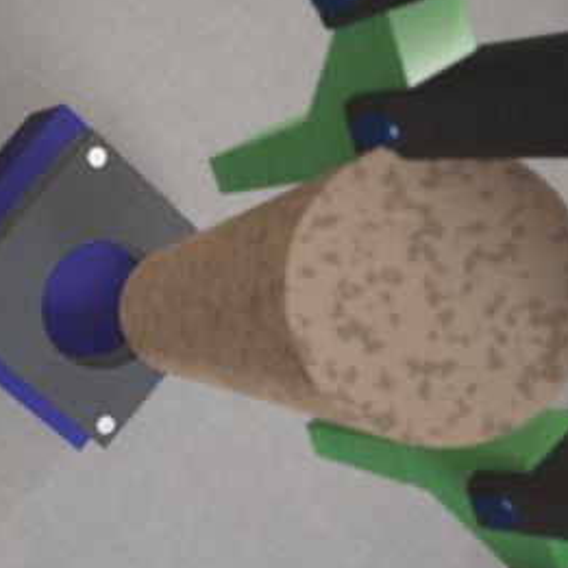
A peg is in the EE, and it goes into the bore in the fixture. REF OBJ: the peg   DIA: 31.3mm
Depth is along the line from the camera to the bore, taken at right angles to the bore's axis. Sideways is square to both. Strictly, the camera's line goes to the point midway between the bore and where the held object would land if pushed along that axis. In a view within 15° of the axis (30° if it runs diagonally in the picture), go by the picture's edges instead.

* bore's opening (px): [104, 305]
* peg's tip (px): [184, 310]
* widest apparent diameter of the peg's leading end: 130 px
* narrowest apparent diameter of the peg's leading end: 128 px
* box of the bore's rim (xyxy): [41, 239, 165, 369]
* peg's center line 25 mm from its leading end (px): [209, 308]
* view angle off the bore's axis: 21°
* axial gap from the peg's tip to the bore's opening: 36.2 mm
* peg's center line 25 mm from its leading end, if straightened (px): [233, 328]
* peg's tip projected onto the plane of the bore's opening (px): [130, 291]
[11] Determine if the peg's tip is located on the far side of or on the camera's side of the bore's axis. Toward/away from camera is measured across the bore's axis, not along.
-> far side
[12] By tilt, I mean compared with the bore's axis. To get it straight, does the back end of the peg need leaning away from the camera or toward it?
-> Away from the camera
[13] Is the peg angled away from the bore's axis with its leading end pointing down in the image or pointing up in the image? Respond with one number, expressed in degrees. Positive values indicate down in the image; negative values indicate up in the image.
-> 4
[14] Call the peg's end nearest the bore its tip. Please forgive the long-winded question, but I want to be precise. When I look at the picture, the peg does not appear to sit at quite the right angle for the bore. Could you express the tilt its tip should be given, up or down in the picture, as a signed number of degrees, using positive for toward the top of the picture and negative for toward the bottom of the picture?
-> +4°
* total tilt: 16°
